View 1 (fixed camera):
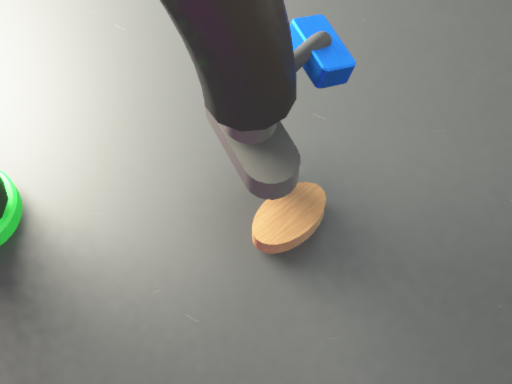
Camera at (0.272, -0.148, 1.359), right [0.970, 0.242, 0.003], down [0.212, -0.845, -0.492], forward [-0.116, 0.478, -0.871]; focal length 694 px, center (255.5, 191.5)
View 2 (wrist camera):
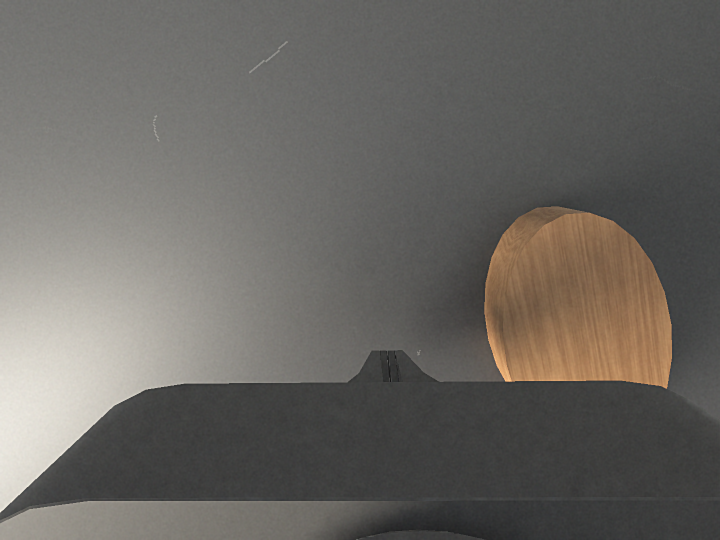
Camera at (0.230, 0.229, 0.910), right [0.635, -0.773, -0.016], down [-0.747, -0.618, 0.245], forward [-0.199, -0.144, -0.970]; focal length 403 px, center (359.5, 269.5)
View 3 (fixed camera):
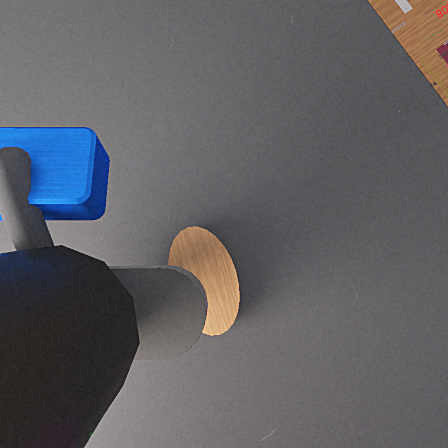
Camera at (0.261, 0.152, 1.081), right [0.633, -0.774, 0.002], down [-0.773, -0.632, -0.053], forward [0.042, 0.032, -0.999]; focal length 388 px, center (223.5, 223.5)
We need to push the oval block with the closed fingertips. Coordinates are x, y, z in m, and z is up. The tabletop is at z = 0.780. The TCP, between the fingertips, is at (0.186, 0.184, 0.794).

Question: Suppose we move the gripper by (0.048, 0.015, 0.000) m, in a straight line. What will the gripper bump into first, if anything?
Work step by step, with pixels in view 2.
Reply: Path of the gripper's tip: (387, 370) to (455, 224)
Height above the table: 0.014 m to 0.014 m
Nothing is in the way.
Answer: Nothing

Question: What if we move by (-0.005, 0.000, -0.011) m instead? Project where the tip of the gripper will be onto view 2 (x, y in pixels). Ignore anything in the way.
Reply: (376, 364)
